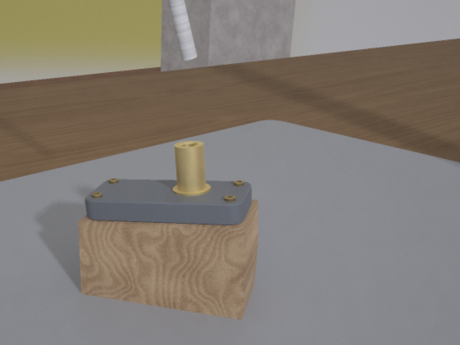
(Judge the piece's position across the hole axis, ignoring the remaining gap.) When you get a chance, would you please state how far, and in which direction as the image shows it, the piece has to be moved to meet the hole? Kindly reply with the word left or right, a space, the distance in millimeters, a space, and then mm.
left 2 mm
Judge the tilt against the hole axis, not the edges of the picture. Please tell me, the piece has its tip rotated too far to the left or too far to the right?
Too far to the right.
